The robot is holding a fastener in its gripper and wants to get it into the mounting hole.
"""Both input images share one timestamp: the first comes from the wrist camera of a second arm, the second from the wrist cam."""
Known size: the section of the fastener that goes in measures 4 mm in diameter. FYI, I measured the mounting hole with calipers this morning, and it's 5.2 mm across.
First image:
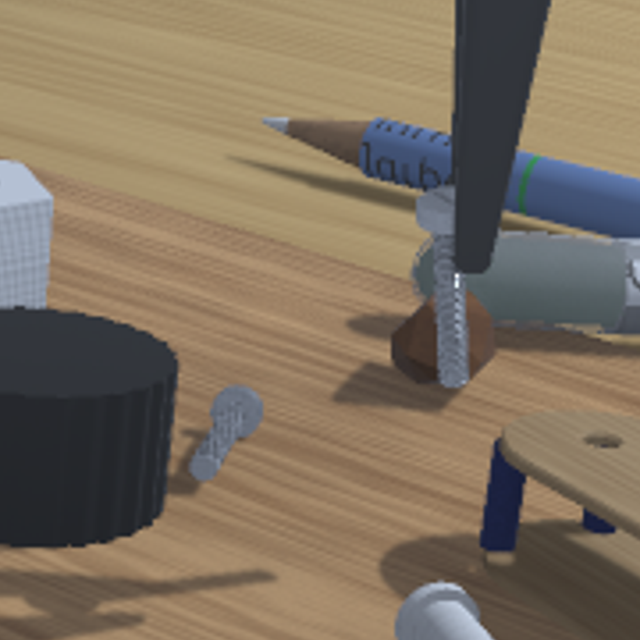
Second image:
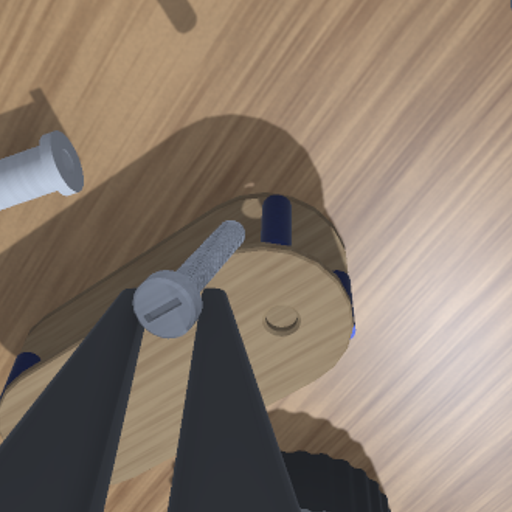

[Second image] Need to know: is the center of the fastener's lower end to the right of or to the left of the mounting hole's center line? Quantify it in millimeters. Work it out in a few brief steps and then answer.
Leading end at (232, 232), mounting hole at (281, 320)
Gap along the axis ≈ 8.2 mm
Pushed straight in, it lands at (235, 204)
Its miss has a component of 51.8 px to the left
Scale that way ≈ 6.46 px/mm
Offset = 51.8 / 6.46 = 8.0 mm
Answer: Left, 8.0 mm
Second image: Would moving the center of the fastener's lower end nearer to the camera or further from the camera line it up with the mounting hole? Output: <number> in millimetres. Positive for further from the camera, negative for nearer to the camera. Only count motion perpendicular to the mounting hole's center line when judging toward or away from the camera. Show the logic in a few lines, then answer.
The second image: leading end at (232, 232), mounting hole at (281, 320)
The first image: leading end at (453, 380), mounting hole at (600, 439)
Let g be the gap along the axis, d the offset away from the second image's camera, and s the offset to the right in the second image
s ≈ -8.0 mm
In the second image it looks -12.3 mm out along the axis: 0.59 g + 0.81 d + 0.04 s = -12.3
In the first image it looks 4.4 mm out along the axis: 0.94 g + 0.03 d + 0.33 s = 4.4
Solving: g = 8.2 mm, d = -20.7 mm
Answer: +20.7
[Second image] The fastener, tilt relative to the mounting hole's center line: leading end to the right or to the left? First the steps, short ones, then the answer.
Leading end at (232, 232)
20 mm back along its center line: (182, 288)
If it were straight, that would be at (223, 315)
The difference has a component of 42.4 px to the left
At about 8.31 px/mm, that's 42.4 / 8.31 = 5.1 mm
Its tail end leans asin(5.1 / 20) = 15° that way, so its leading end points to the right
Answer: Right
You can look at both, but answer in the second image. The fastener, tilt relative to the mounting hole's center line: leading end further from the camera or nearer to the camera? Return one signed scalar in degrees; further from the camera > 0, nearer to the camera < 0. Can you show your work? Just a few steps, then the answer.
Leading end at (232, 232)
20 mm back along its center line: (182, 288)
If it were straight, that would be at (223, 315)
The difference has a component of 21.0 px nearer to the camera
At about 6.79 px/mm, that's 21.0 / 6.79 = 3.1 mm
Its tail end leans asin(3.1 / 20) = 9° that way, so its leading end points further from the camera
Answer: +9
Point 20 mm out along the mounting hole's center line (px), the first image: (624, 296)
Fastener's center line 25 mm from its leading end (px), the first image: (447, 209)
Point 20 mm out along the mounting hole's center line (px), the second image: (280, 402)
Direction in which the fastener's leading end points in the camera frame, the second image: [0.25, -0.40, 0.88]
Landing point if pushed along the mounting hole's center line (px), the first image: (445, 439)
